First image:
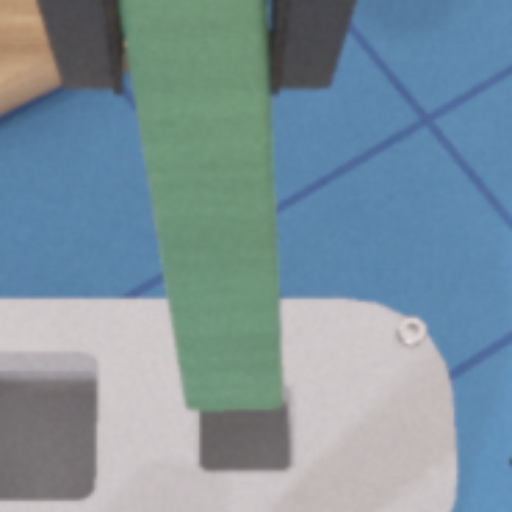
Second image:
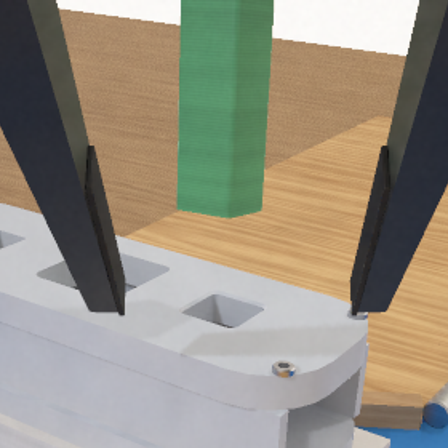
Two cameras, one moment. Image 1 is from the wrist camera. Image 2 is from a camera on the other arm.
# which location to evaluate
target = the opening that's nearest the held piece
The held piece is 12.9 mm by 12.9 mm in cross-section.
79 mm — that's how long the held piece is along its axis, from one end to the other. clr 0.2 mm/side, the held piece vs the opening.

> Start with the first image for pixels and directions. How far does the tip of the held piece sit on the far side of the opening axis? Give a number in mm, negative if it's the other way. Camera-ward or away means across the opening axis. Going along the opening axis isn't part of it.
1

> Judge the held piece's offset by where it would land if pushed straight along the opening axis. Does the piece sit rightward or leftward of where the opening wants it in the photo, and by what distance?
Leftward, 2 mm

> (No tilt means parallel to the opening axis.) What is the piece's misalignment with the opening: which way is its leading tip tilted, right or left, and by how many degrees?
Right, 5 degrees

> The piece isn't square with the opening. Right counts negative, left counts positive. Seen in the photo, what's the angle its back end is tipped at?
5°

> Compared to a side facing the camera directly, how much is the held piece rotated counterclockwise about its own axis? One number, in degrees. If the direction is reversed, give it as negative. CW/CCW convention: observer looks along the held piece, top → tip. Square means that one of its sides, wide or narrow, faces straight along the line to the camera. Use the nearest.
-5

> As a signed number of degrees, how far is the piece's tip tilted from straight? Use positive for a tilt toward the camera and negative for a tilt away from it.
+7°

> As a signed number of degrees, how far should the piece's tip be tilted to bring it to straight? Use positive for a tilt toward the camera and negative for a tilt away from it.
-7°

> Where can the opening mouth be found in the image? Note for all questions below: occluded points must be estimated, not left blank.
x=245, y=424

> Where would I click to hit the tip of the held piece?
x=233, y=366

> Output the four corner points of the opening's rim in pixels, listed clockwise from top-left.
x=198, y=381, x=290, y=381, x=292, y=469, x=198, y=469

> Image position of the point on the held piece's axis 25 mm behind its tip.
x=223, y=261

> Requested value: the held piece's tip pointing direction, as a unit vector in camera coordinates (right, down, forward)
[0.07, 0.48, 0.87]

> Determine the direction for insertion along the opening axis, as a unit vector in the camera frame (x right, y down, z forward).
[0.00, 0.36, 0.93]

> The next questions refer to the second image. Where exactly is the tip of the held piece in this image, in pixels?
x=219, y=210

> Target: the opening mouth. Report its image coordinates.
x=223, y=308

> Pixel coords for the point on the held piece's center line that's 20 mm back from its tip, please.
x=224, y=100

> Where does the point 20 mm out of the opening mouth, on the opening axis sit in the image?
x=226, y=214

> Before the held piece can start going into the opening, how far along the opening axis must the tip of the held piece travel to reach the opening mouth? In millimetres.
20 mm

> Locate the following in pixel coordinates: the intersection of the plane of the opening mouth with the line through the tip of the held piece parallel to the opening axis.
x=217, y=304

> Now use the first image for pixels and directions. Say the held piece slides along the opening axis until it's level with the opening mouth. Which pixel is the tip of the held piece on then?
x=230, y=419

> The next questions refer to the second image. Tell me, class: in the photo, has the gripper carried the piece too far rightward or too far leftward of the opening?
It has carried it too far leftward.

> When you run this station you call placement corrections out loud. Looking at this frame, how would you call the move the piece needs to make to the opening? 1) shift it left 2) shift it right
2

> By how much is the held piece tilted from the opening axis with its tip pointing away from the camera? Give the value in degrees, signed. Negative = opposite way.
-9

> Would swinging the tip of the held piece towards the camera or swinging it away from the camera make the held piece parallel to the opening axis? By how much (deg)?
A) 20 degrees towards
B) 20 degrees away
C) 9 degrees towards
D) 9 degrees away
D
